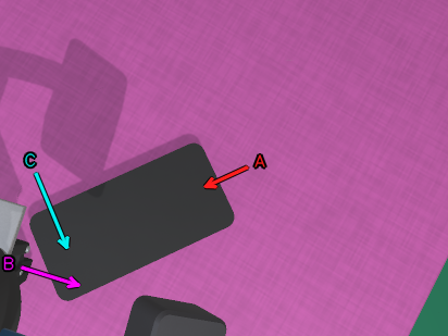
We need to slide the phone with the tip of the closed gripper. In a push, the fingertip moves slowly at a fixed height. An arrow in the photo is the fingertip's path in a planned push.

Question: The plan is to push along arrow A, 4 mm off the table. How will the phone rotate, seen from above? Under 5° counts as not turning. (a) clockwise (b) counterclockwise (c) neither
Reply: c

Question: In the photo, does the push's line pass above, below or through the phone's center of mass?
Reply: Through it

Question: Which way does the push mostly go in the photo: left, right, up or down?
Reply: left
